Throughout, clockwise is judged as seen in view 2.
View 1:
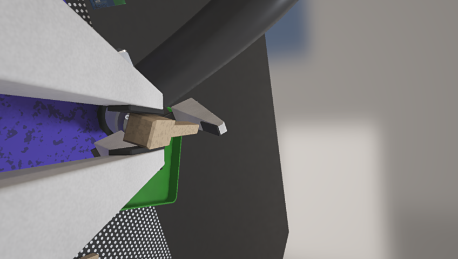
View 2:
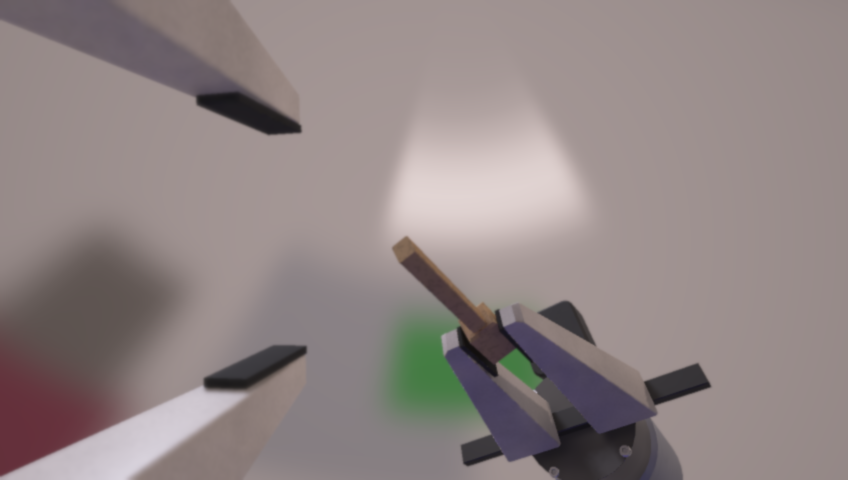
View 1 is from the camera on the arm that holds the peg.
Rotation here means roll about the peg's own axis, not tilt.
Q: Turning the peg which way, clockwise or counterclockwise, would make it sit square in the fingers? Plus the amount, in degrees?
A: 17° clockwise
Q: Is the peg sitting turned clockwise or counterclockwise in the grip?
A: Counterclockwise
